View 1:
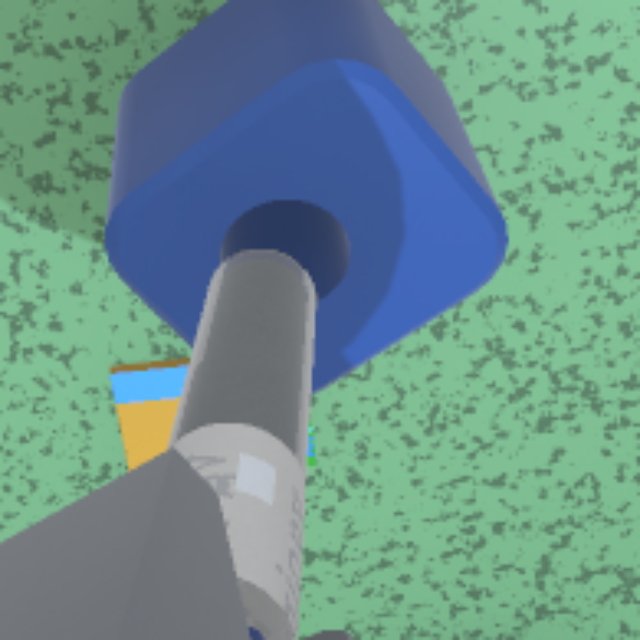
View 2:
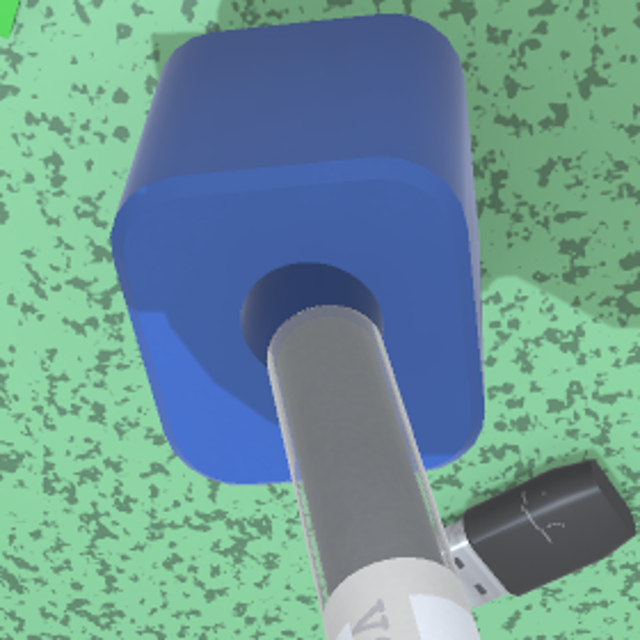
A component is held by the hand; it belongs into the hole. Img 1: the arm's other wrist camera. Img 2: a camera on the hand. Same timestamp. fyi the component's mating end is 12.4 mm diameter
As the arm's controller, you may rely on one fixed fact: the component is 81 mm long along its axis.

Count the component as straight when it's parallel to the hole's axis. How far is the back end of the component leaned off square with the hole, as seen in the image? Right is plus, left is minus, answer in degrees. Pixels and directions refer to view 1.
-6°
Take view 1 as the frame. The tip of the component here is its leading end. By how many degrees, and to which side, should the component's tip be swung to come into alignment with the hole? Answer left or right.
6 degrees, left
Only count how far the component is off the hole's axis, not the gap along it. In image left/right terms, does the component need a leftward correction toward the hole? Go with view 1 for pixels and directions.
No
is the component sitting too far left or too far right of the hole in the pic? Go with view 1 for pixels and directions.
too far left
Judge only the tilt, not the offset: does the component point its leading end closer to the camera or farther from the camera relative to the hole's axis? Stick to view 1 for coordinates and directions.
Farther
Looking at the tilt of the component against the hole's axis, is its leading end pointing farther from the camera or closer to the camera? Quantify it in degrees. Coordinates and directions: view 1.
11° farther
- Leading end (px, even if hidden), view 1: [262, 295]
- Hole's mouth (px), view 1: [285, 256]
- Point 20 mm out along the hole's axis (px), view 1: [298, 356]
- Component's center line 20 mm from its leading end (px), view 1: [249, 377]
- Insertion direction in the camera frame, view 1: [0.00, -0.49, 0.87]
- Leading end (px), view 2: [324, 351]
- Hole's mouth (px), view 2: [312, 325]
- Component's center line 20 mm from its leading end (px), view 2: [356, 469]
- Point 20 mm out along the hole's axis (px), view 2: [299, 437]
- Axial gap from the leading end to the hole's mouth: 8.8 mm
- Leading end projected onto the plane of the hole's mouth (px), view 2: [329, 305]
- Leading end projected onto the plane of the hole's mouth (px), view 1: [258, 254]
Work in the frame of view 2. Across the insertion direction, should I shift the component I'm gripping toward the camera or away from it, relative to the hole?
I should shift it away from the camera.
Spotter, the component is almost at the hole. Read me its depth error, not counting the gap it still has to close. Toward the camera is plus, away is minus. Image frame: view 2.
+2.8 mm
